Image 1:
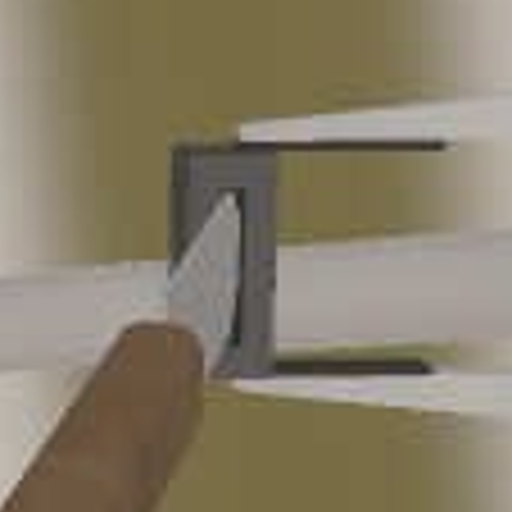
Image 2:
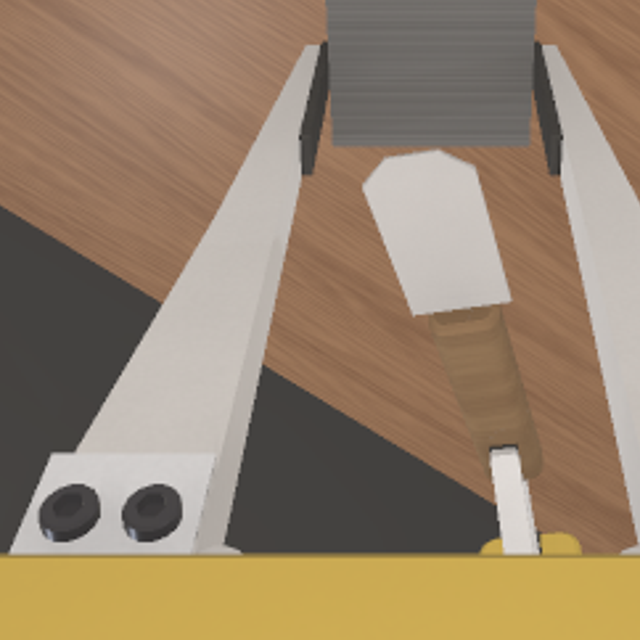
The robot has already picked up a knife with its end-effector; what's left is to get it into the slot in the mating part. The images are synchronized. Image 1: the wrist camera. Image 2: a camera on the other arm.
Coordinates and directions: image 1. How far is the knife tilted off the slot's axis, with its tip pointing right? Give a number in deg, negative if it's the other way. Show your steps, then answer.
Tip at [237, 250]
50 mm back along its center line: [176, 352]
If it were straight, that would be at [277, 288]
The difference has a component of 96.1 px left
At about 6.57 px/mm, that's 96.1 / 6.57 = 14.6 mm
Its back end leans asin(14.6 / 50) = 17° that way, so its tip points right
So: 17
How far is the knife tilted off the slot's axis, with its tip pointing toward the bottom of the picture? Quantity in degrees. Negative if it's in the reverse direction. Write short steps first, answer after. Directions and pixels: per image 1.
Tip at [237, 250]
50 mm back along its center line: [176, 352]
If it were straight, that would be at [277, 288]
The difference has a component of 66.8 px toward the bottom of the picture
At about 6.62 px/mm, that's 66.8 / 6.62 = 10.1 mm
Its back end leans asin(10.1 / 50) = 12° that way, so its tip points toward the top of the picture
So: -12
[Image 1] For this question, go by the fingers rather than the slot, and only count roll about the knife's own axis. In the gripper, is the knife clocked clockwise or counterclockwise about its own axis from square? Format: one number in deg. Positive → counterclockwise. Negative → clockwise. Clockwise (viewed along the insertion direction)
2
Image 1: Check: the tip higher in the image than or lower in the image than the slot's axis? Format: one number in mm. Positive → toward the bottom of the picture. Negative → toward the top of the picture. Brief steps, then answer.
Tip at [237, 250], slot at [231, 269]
Gap along the axis ≈ 6.9 mm
Pushed straight in, it lands at [232, 245]
Its miss has a component of 24.0 px toward the top of the picture
Scale that way ≈ 5.59 px/mm
Offset = 24.0 / 5.59 = 4.3 mm
So: -4.3
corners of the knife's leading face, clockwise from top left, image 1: [236, 217], [239, 218], [238, 282], [234, 281]
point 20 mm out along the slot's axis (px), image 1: [245, 284]
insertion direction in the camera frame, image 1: [0.00, -0.28, 0.96]
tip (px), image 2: [411, 154]
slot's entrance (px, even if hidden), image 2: [431, 126]
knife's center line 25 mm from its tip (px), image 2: [434, 223]
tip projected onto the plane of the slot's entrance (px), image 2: [410, 126]
